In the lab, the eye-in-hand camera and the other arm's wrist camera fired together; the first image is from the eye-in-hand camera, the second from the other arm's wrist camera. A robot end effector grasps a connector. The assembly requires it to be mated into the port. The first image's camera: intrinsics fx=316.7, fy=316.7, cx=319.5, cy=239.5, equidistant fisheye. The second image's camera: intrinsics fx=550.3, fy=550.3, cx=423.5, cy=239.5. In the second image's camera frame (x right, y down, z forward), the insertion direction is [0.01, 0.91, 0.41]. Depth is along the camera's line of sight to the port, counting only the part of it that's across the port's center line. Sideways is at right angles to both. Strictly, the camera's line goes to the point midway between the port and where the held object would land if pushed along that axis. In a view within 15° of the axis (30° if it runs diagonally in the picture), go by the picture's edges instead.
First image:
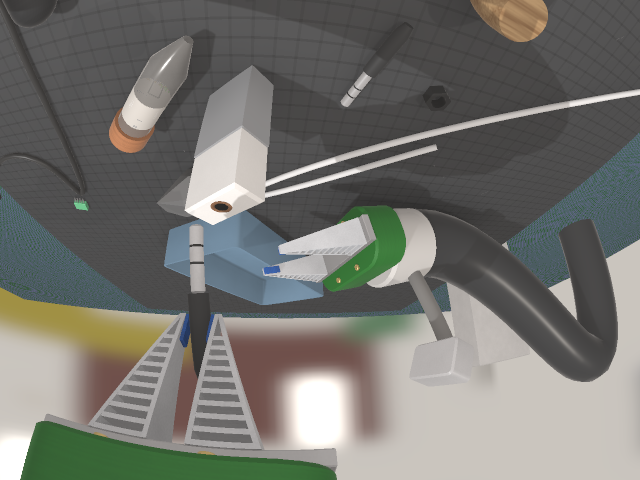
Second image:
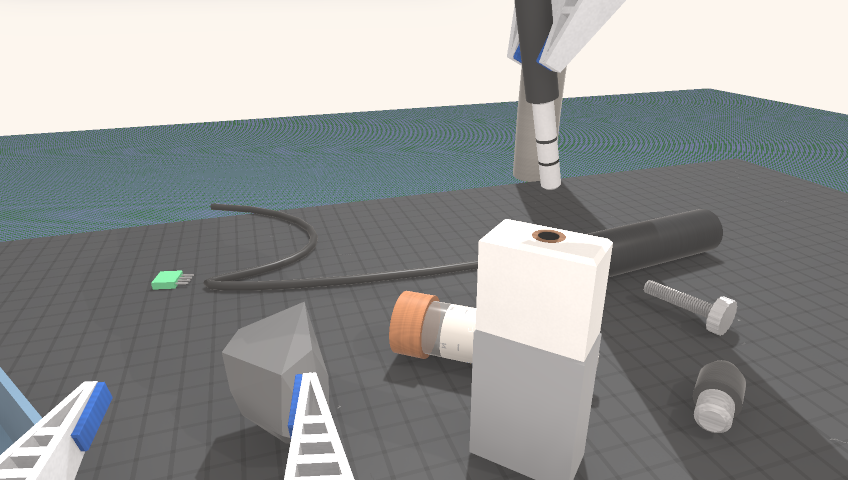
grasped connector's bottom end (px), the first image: (196, 225)
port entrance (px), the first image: (221, 207)
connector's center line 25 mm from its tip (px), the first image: (197, 282)
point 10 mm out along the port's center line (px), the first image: (219, 225)
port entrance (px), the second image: (548, 236)
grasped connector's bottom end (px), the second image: (551, 186)
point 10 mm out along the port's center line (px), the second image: (551, 206)
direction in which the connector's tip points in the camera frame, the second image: [0.21, 0.82, 0.53]
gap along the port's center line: 0.0127 m
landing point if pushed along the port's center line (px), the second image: (547, 223)
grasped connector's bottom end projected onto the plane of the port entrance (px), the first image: (199, 201)
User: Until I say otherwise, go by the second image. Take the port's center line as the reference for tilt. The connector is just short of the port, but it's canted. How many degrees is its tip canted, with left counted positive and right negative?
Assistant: -9°
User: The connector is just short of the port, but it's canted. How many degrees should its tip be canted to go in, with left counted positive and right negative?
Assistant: +9°
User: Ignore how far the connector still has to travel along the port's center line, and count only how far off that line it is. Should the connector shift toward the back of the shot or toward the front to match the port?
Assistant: Toward the front
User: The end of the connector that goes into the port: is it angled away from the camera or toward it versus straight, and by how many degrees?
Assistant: Away from the camera, 11°
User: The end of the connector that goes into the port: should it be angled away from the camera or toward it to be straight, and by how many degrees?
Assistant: Toward the camera, 11°
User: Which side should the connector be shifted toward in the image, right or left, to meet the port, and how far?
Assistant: Right, 0.7 mm
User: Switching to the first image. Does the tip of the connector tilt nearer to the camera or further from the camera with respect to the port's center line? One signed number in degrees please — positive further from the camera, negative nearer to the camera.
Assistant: -13
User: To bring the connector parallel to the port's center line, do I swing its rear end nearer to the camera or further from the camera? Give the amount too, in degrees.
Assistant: 13 deg nearer
